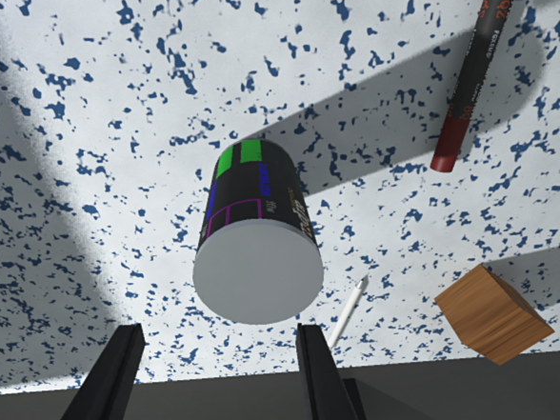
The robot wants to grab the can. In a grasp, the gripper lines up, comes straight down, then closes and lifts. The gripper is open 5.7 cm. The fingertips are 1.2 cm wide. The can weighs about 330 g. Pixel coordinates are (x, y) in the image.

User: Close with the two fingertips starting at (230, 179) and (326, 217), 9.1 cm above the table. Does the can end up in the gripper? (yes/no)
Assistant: no
